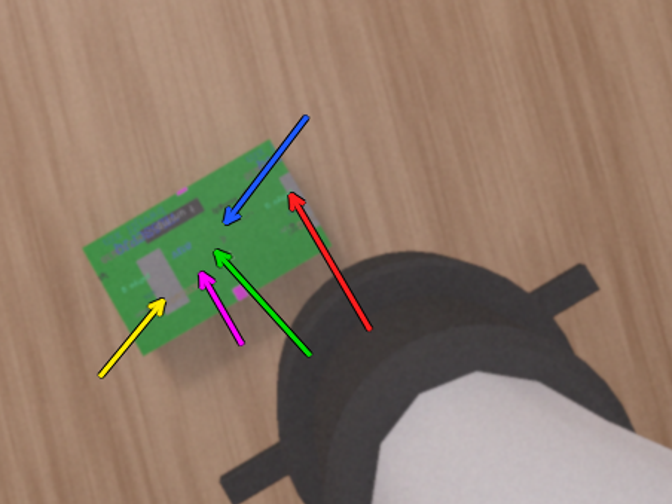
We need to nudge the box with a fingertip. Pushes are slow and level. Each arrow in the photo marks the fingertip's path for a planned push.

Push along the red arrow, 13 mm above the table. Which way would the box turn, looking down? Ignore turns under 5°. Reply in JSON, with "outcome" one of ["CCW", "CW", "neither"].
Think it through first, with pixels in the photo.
The push goes from (369, 328) to (291, 195).
In the photo, it goes mostly up.
The center of mass is at (209, 245).
The push's line passes right of the center of mass.
Pushing up, right of the center of mass, turns it counterclockwise.
Answer: {"outcome": "CCW"}
